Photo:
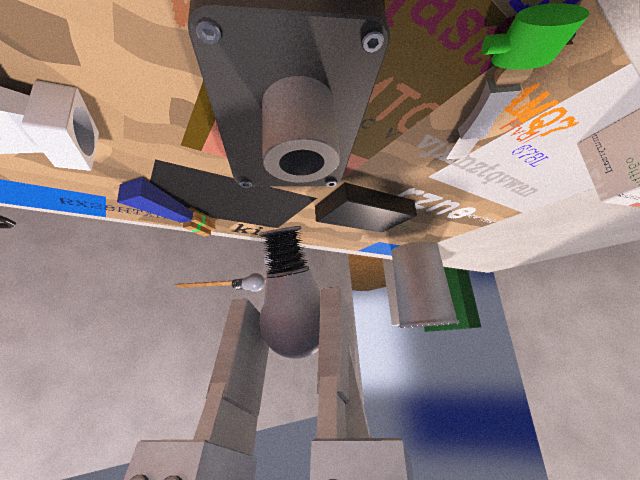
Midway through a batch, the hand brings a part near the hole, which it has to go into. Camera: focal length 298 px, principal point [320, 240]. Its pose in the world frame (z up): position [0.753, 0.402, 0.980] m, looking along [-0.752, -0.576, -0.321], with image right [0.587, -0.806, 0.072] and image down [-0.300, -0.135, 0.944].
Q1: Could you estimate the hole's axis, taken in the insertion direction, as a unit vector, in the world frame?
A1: [0.00, 0.00, -1.00]
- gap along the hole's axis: 19.9 mm
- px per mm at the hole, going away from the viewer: 1.8
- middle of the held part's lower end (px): [280, 229]
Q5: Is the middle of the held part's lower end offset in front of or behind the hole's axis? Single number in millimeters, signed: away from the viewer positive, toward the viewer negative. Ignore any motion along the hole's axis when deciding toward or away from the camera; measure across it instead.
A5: 6.0
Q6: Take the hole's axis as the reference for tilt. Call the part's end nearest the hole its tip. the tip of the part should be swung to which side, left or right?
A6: right
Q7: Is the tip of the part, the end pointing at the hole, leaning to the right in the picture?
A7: No
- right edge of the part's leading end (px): [301, 225]
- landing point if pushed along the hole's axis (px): [278, 174]
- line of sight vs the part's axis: 87°
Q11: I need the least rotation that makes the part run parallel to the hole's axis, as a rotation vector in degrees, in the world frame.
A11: [-16, 12, 0]
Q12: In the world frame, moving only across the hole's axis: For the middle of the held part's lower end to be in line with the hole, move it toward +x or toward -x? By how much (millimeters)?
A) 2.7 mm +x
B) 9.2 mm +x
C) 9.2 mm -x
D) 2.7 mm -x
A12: B
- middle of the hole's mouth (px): [301, 163]
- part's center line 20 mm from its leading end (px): [291, 292]
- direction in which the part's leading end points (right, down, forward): [-0.18, -0.98, -0.01]
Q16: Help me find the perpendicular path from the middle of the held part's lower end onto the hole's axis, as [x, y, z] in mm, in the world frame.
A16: [9.2, -3.4, 0.0]
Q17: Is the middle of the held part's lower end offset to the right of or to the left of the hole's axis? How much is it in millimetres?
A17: 7.7 mm left
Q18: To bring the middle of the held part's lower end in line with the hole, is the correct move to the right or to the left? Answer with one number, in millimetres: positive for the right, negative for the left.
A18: 7.7
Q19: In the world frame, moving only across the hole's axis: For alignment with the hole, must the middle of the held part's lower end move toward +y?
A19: no
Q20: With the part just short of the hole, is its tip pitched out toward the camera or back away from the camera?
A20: Out toward the camera
